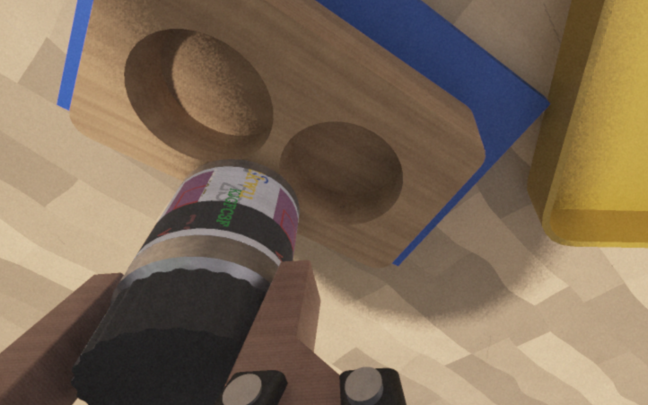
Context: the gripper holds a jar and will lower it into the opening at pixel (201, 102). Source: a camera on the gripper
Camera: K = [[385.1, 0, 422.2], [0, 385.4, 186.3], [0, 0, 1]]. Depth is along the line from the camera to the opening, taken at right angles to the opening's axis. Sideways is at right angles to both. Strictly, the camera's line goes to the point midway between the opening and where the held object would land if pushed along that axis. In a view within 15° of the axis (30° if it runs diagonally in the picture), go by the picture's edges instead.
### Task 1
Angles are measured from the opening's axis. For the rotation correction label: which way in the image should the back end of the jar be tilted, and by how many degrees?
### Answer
Left, 5°
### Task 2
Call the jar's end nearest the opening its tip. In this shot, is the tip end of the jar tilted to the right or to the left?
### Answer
It's tilted to the left.
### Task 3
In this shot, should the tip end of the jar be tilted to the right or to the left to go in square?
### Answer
It should be tilted to the right.
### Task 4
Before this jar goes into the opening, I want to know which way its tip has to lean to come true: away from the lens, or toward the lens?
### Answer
Toward the lens
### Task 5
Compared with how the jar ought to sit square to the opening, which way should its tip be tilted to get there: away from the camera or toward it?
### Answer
Toward it
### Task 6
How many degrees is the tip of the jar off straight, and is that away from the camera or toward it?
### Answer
7°, away from the camera
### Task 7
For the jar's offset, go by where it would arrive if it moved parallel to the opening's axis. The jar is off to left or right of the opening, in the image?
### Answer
Right
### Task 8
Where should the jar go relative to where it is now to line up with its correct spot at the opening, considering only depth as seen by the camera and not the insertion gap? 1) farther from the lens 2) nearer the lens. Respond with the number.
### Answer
2
